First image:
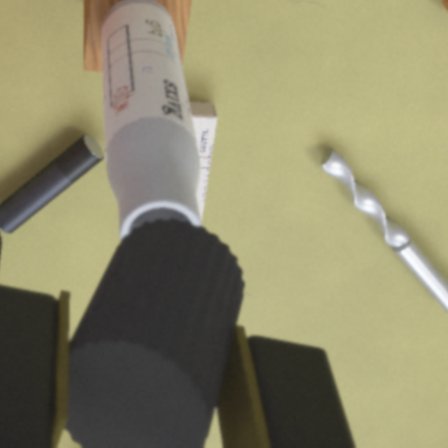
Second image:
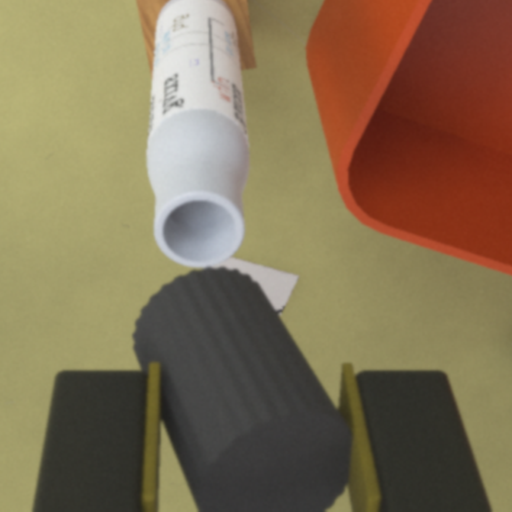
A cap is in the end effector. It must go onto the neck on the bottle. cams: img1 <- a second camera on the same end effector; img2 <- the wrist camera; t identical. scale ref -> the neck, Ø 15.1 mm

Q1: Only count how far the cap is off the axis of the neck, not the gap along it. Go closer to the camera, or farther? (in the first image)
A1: Farther.
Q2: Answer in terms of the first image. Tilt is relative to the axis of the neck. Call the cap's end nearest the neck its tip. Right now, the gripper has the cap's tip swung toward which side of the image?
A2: Right
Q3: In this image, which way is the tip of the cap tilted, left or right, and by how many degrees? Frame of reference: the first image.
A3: Right, 17 degrees
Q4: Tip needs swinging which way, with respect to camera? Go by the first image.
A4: Toward the camera.
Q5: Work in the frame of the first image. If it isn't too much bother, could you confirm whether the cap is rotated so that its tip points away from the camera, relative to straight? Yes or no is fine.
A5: Yes
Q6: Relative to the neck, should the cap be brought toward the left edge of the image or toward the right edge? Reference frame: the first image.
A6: It should be brought toward the left edge.
